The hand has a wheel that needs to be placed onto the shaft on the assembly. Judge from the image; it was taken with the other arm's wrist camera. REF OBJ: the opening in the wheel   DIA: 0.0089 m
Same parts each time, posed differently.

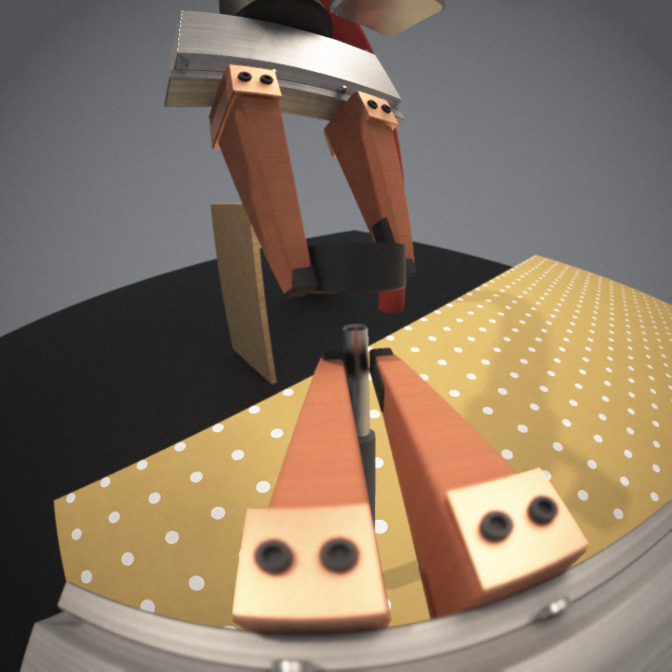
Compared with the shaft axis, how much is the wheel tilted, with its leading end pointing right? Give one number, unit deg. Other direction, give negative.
-1
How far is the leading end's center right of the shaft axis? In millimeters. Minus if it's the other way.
+0.2
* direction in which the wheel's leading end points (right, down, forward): [0.04, 0.97, 0.24]

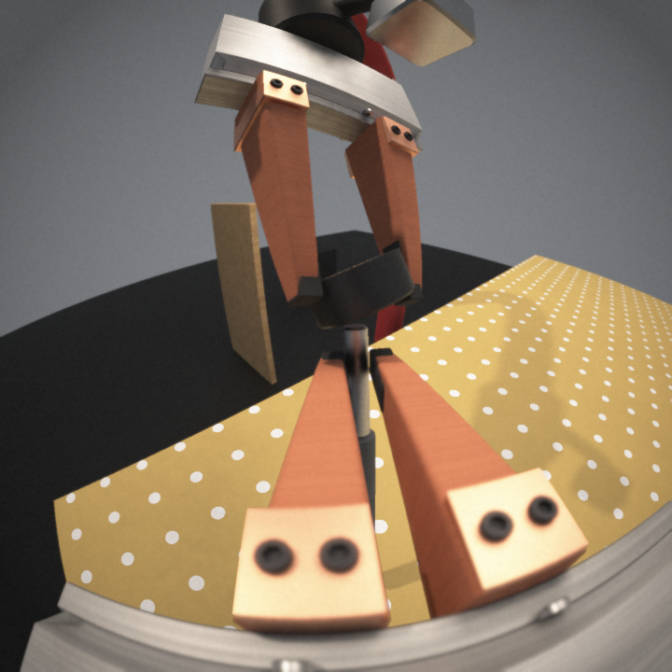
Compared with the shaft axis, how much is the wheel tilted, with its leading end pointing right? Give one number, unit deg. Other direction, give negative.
+21
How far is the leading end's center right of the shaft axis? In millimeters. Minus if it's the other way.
+4.3
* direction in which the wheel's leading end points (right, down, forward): [0.40, 0.90, 0.20]

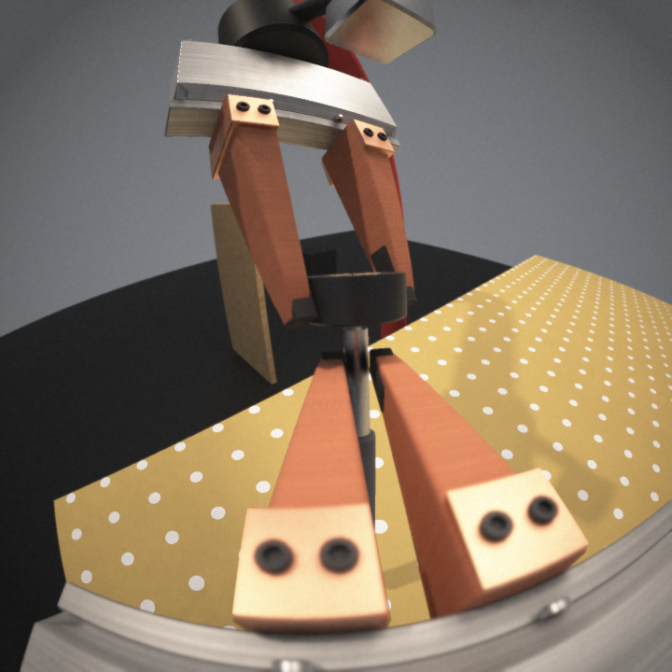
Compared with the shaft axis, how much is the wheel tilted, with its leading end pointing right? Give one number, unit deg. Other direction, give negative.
0
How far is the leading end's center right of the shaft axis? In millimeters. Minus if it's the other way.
0.0
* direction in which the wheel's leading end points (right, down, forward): [0.05, 0.97, 0.22]

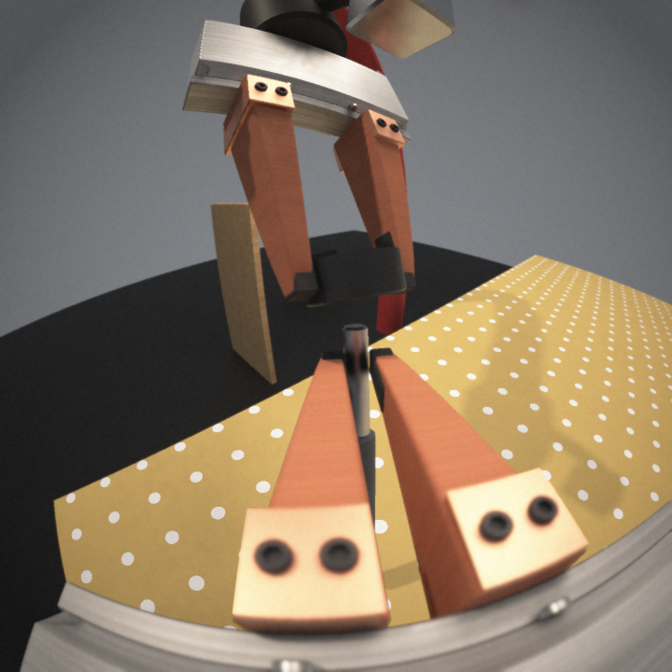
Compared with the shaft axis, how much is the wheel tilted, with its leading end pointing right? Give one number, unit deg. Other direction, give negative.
+8
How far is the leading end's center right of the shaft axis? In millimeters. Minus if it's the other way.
+1.1
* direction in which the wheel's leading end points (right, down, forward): [0.18, 0.97, 0.15]

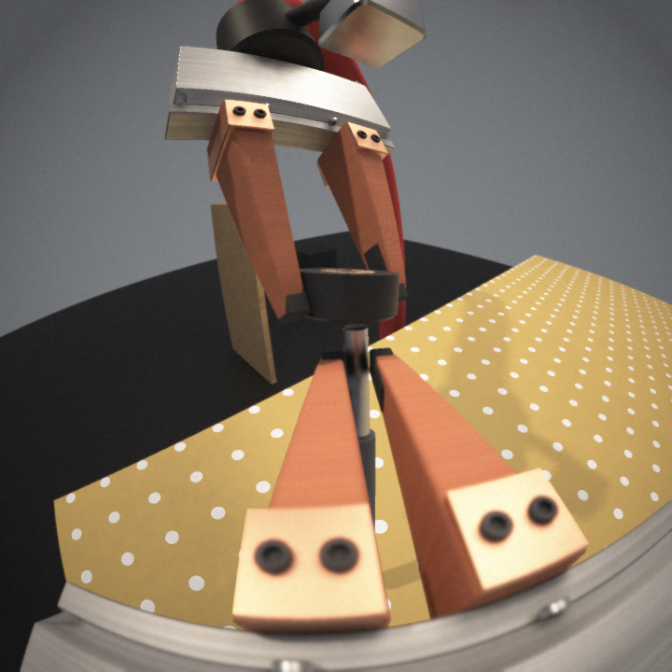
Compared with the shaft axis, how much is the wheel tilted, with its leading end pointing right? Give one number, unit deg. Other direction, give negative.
-5
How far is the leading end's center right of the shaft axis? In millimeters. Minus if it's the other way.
-2.7
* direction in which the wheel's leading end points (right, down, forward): [-0.03, 0.96, 0.26]

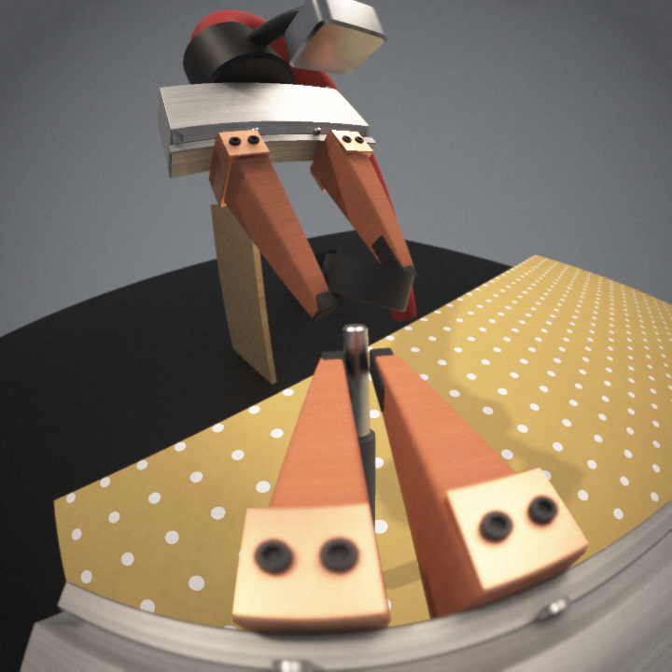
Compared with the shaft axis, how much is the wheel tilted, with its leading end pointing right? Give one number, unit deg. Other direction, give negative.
-16
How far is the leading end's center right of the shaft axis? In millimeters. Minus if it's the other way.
+2.8
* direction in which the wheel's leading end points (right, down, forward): [-0.24, 0.96, 0.16]

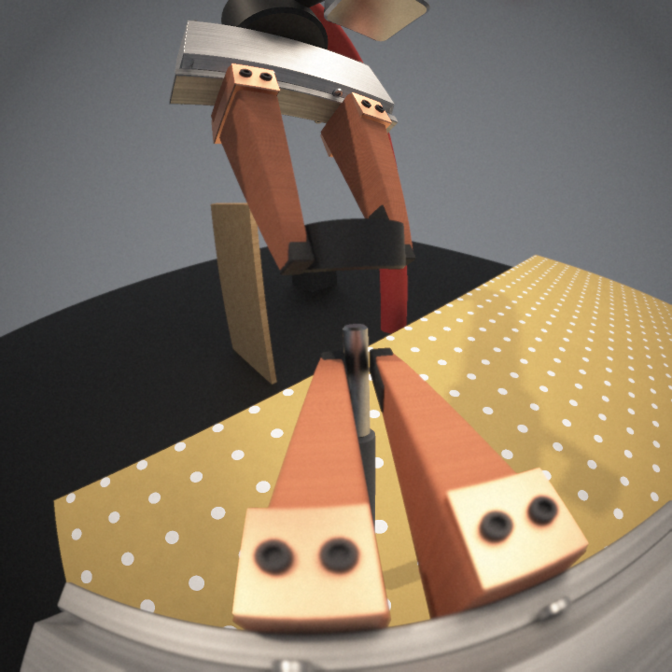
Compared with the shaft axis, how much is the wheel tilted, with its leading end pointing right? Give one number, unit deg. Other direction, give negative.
0
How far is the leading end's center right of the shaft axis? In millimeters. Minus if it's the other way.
0.0
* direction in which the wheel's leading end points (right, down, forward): [0.05, 0.98, 0.21]

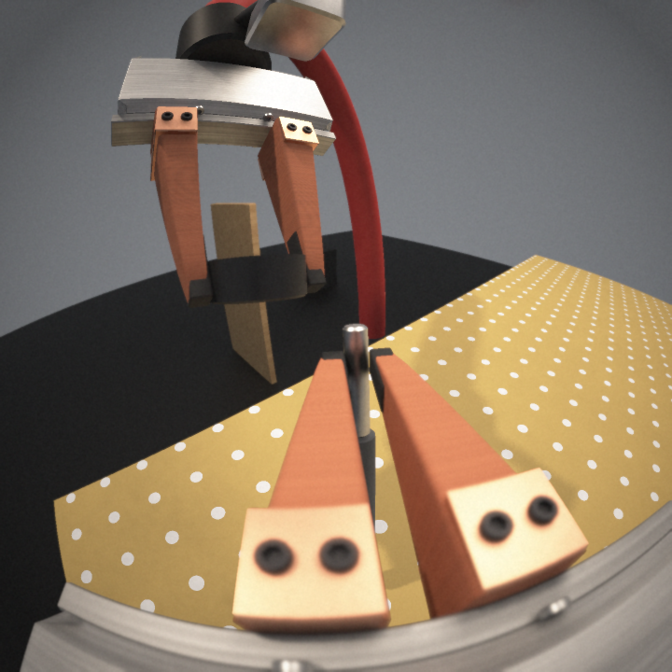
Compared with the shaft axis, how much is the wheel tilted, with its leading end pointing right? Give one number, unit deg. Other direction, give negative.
-1
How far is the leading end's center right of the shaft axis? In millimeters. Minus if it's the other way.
-33.0
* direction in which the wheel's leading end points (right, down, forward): [0.04, 0.98, 0.21]
